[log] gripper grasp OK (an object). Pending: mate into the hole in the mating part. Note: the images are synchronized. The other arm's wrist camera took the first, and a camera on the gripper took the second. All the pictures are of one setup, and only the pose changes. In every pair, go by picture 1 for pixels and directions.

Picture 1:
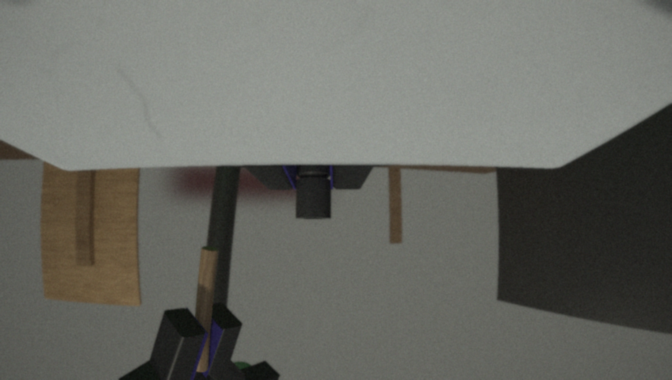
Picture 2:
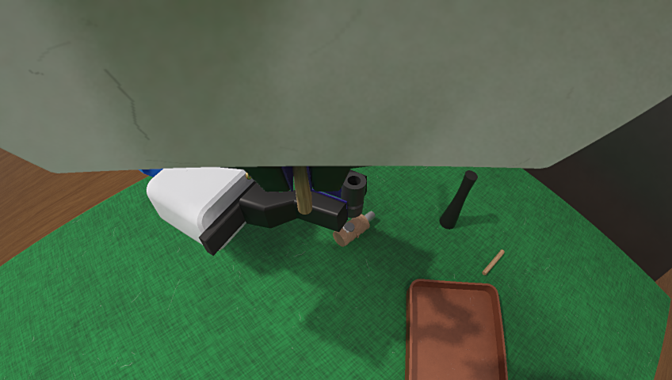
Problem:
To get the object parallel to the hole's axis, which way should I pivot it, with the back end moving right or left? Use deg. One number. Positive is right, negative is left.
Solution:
8.1
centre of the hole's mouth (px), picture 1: (313,218)

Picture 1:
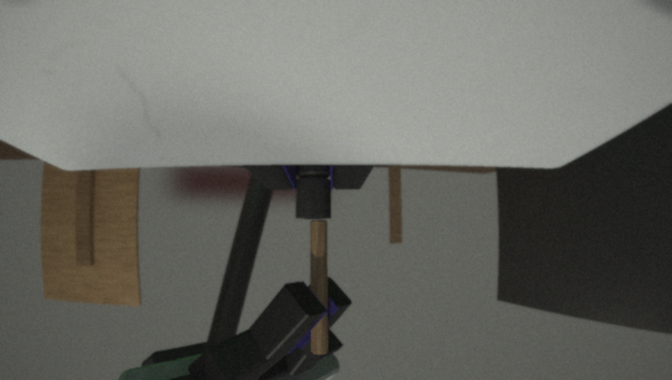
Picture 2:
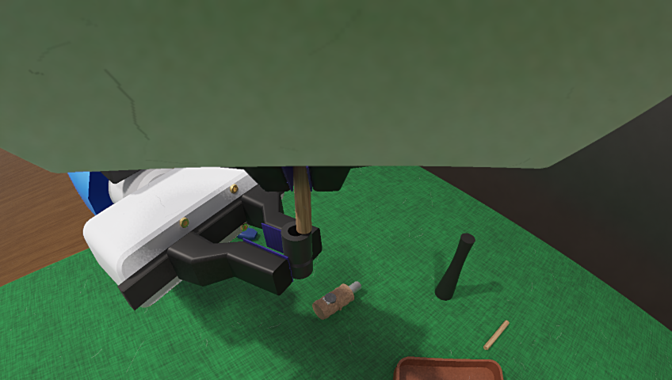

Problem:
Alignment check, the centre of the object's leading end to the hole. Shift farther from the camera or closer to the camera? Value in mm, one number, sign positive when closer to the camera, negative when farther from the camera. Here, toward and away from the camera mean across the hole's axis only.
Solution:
3

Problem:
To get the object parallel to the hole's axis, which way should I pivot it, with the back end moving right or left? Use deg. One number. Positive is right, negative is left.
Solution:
-0.2
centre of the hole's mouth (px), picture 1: (313,218)
